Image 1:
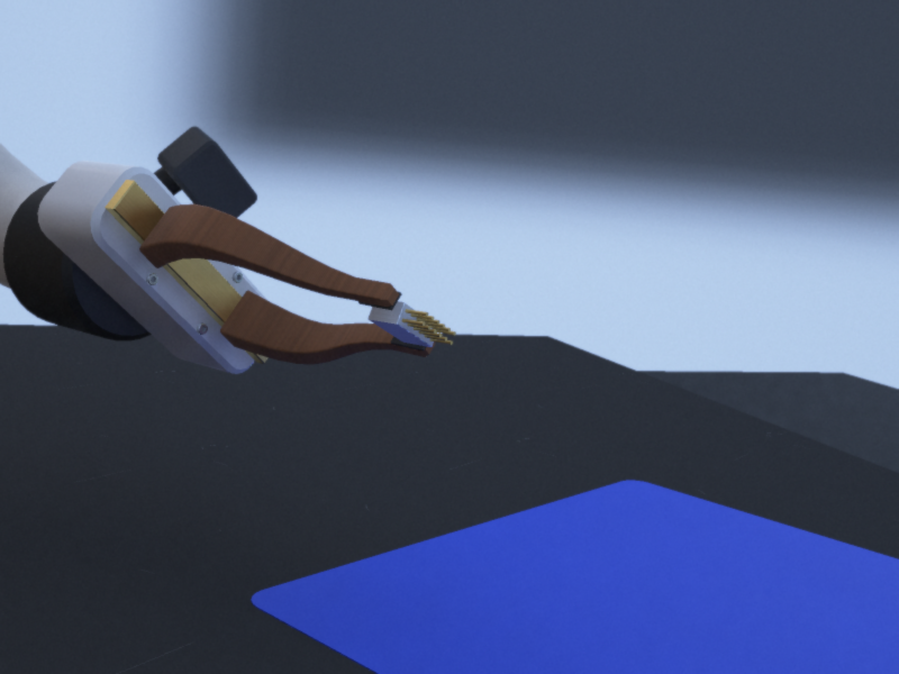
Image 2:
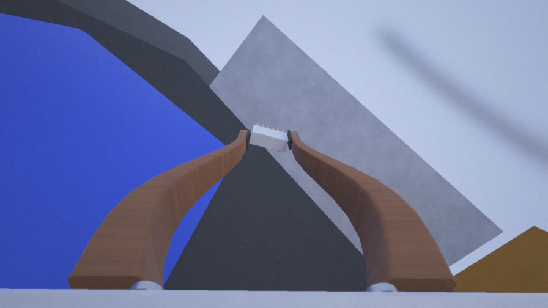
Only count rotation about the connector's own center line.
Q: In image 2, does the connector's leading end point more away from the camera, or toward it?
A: Away
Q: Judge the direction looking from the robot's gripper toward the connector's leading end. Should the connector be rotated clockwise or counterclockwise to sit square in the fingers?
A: Counterclockwise
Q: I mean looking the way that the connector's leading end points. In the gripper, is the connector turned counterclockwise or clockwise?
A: Clockwise
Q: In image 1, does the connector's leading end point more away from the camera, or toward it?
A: Toward
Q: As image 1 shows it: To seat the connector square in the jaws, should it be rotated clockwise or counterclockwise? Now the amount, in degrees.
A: 14 deg clockwise
